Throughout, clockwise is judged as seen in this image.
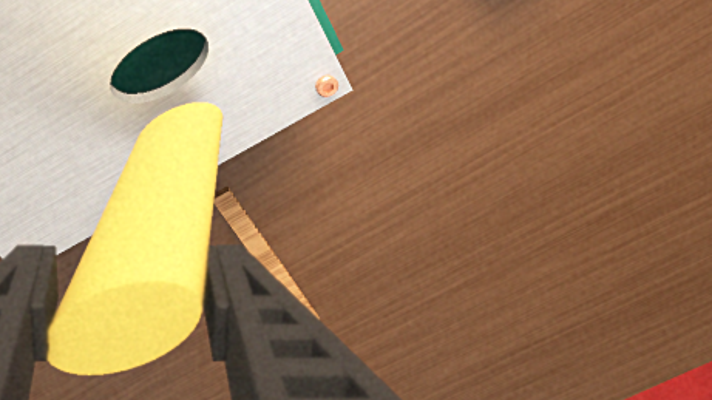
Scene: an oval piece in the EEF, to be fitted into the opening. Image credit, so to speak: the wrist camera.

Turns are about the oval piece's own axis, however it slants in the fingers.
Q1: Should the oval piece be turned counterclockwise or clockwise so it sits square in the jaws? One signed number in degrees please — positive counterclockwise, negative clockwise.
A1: -31
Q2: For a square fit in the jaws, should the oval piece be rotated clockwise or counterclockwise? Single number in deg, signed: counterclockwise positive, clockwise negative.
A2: -31
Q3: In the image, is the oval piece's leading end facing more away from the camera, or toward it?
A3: away
